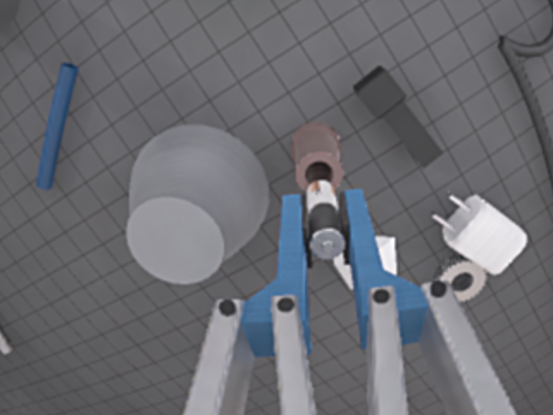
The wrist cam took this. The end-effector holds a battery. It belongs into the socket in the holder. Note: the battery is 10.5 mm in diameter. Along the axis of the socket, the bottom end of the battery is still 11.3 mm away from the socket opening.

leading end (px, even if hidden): [320, 192]
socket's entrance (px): [319, 174]
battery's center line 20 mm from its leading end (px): [323, 213]
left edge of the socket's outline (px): [304, 176]
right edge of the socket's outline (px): [333, 172]
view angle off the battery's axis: 22 deg
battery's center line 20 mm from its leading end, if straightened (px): [323, 215]
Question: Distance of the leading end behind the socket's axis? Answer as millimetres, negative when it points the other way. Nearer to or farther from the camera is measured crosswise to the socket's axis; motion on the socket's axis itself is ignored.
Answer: 3.2
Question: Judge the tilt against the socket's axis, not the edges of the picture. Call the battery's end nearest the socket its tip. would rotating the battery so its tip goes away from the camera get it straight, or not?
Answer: no
